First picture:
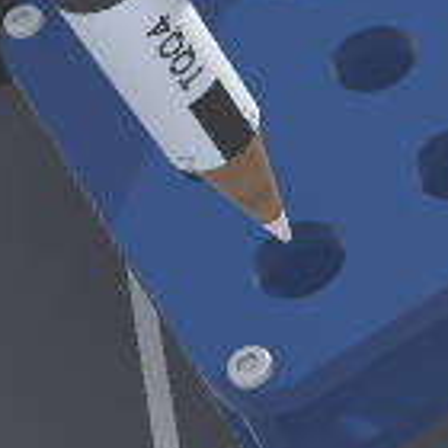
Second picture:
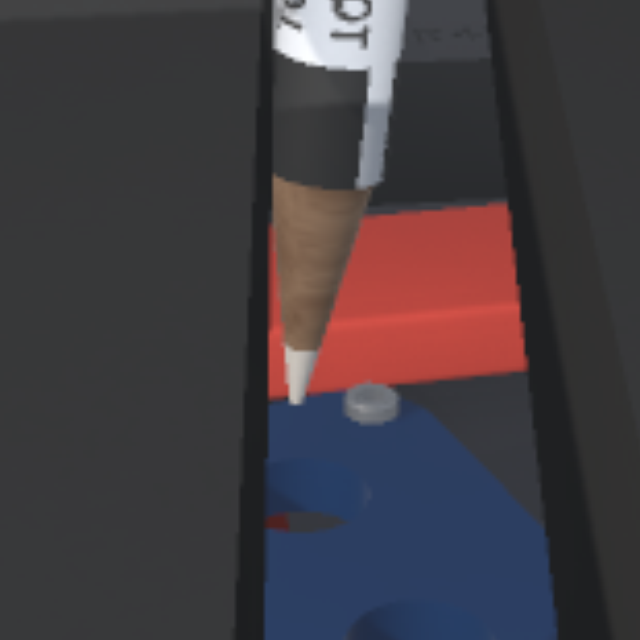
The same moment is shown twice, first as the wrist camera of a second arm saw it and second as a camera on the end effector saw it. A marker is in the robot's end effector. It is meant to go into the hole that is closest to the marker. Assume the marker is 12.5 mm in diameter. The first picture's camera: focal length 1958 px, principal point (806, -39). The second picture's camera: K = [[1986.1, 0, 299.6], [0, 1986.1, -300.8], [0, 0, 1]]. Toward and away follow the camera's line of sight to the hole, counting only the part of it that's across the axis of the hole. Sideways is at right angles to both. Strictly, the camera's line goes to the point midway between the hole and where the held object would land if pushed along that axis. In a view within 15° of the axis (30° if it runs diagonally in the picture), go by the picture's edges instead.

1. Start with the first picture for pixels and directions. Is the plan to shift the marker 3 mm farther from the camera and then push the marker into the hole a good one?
Not yet. Swing the marker's back end 6° right, pivoting on its bottom. Then make that move, and slide it straight in.
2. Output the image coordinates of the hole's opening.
(298, 259)
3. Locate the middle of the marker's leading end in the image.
(286, 238)
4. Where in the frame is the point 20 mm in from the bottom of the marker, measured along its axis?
(227, 151)
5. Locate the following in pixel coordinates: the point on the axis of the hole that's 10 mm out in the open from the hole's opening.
(278, 217)
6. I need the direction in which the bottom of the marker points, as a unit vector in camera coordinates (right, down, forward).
[0.19, 0.65, 0.73]
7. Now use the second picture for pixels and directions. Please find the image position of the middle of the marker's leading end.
(296, 401)
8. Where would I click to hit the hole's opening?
(302, 494)
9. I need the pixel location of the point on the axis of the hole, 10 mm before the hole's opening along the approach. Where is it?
(301, 398)
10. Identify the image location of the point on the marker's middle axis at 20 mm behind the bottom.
(317, 208)
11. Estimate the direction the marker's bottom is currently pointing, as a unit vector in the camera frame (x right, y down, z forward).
[-0.10, 0.98, 0.15]
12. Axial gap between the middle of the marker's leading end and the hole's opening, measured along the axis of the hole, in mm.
8 mm
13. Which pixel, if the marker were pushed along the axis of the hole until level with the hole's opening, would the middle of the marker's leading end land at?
(296, 480)
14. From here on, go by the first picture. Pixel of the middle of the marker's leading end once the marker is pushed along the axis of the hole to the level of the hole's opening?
(303, 273)
